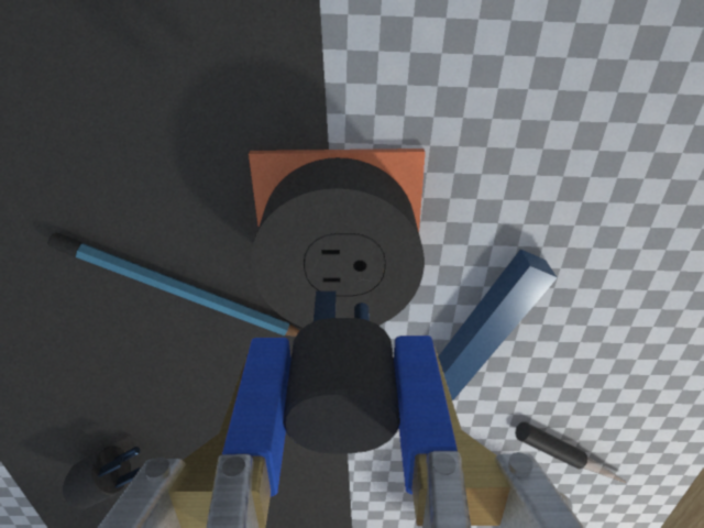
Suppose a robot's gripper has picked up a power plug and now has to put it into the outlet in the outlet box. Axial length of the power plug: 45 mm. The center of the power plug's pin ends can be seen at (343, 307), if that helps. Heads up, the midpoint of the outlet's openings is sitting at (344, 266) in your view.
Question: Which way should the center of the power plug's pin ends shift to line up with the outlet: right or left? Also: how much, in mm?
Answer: 0.4 mm right
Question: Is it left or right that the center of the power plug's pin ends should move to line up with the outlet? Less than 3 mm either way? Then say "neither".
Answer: neither
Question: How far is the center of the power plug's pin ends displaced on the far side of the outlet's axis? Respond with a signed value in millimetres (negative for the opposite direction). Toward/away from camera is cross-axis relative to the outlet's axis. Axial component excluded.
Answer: -5.1
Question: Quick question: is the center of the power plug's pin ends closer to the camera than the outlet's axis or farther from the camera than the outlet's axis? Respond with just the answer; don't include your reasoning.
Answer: closer
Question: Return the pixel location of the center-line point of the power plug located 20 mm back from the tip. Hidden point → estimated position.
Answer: (342, 352)
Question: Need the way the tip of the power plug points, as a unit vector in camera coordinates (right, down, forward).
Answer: [-0.01, -0.57, 0.82]
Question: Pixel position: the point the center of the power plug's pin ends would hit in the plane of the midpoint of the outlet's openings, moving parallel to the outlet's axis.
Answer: (343, 254)
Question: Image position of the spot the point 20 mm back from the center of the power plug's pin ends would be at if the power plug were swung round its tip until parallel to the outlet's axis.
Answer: (342, 351)
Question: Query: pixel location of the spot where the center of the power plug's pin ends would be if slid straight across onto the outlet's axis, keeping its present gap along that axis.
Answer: (344, 320)
